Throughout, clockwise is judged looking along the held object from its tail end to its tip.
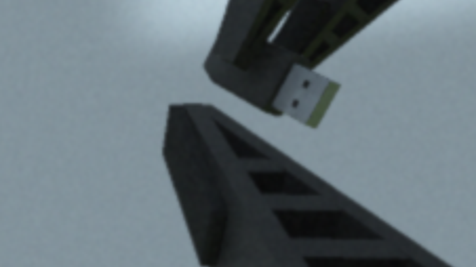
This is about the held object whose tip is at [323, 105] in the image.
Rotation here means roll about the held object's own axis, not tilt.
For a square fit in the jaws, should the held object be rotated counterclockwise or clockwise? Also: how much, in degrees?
10 deg counterclockwise
